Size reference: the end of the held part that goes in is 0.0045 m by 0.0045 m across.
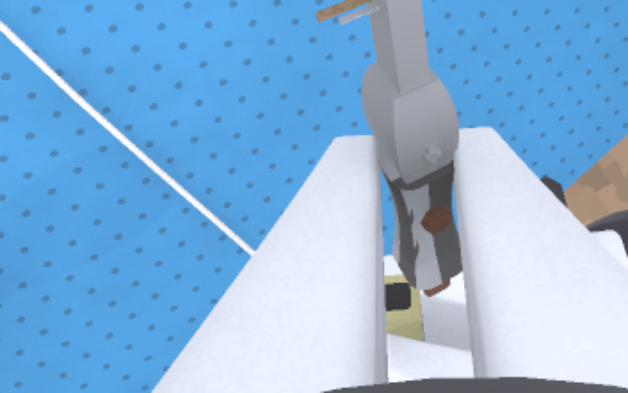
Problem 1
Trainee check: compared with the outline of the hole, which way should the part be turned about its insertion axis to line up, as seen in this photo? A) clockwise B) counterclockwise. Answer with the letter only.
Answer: A
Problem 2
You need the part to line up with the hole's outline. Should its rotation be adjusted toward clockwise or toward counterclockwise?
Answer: It should be adjusted toward clockwise.
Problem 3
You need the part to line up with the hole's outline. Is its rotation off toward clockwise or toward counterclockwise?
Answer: It's off toward counterclockwise.
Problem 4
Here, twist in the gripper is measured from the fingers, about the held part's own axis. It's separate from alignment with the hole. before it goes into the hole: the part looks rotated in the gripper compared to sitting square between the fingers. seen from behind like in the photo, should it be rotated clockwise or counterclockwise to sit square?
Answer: clockwise
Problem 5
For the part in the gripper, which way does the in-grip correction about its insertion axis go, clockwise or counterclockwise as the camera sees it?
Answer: clockwise
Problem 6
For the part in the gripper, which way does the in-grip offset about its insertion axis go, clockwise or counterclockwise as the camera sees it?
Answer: counterclockwise
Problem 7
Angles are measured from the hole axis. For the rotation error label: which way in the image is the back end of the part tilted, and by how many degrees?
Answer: Left, 2°
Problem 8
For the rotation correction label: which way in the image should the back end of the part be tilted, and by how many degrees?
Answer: Right, 2°
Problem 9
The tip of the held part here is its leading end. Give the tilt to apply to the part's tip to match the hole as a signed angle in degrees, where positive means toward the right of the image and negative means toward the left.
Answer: -2°
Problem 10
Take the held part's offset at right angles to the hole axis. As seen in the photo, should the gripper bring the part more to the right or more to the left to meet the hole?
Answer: It should bring it more to the left.
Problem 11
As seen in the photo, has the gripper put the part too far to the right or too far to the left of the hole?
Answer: It has put it too far to the right.
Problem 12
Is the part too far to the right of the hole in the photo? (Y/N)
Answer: Y
